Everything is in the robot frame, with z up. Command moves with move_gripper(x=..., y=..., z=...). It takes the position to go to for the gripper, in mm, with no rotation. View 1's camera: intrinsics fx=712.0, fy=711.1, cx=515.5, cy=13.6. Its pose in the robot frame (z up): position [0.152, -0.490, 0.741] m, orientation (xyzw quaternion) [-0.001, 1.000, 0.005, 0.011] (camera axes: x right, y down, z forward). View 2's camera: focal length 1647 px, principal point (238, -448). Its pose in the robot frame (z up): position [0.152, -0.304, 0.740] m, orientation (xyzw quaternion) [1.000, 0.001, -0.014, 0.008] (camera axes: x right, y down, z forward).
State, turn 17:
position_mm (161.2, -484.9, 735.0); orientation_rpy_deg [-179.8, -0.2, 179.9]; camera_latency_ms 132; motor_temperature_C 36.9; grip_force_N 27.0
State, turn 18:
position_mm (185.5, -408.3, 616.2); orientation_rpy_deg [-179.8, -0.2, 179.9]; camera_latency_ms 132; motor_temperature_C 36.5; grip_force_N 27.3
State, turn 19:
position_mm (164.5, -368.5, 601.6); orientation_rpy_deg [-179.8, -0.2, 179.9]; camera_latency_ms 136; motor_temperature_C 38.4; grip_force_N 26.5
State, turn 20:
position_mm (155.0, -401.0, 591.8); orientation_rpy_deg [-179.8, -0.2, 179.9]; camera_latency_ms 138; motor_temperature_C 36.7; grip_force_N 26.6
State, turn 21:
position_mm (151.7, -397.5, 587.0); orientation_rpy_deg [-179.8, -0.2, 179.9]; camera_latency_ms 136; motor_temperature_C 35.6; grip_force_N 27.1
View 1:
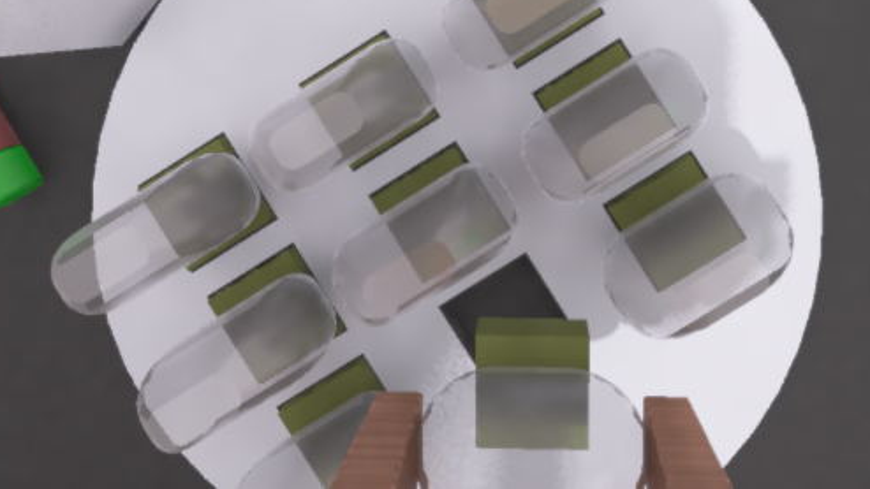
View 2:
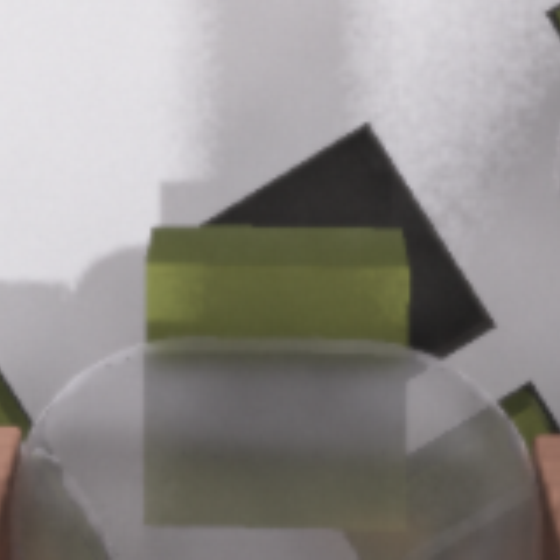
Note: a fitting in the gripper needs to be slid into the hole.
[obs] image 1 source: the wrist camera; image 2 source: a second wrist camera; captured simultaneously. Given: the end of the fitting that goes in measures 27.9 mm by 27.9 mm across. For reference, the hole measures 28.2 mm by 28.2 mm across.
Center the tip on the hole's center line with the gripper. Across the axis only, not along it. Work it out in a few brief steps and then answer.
Now at (151.7, -397.5, 587.0)
Move by (6.6, -2.8, 0.0)
x: 151.7 + 6.6 = 158.3
y: -397.5 - 2.8 = -400.3
z: 587.0 + 0.0 = 587.0
So: move_gripper(x=158.3, y=-400.3, z=587.0)
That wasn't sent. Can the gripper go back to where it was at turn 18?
move_gripper(x=185.5, y=-408.3, z=616.2)
